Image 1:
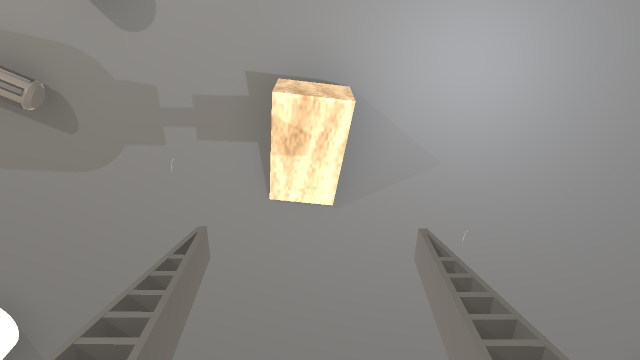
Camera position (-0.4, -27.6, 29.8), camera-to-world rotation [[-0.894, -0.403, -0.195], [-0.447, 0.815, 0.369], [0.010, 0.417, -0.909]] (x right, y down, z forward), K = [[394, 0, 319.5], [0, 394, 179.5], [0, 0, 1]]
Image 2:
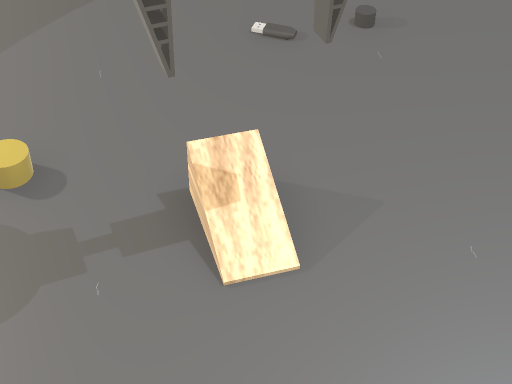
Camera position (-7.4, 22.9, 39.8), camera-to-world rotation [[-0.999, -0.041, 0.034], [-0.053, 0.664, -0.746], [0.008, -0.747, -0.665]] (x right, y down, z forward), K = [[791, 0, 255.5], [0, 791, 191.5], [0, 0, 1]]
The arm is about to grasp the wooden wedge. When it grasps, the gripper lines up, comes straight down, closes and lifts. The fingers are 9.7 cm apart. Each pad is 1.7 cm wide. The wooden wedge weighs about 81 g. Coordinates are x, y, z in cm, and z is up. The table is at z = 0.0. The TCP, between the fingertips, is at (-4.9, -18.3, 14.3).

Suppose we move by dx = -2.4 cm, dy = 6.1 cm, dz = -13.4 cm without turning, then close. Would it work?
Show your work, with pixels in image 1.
Open fingertips: (249, 218) and (364, 219)
Their height above the table: 0.9 cm
Way in: clear.
Between the pads: nothing. They close 1.5 cm to the side of it.
Answer: No
